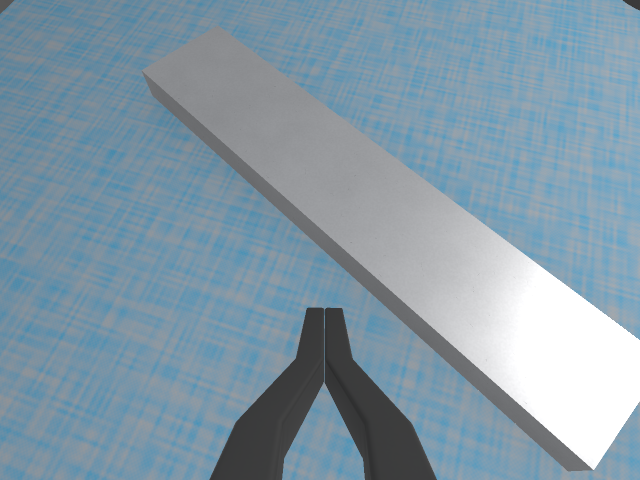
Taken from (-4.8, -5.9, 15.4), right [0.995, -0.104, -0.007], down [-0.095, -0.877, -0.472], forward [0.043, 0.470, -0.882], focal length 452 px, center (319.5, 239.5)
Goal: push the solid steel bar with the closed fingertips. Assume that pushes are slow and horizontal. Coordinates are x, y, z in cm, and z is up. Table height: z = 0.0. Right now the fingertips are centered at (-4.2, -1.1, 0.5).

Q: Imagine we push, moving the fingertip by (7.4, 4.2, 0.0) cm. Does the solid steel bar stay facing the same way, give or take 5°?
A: No.
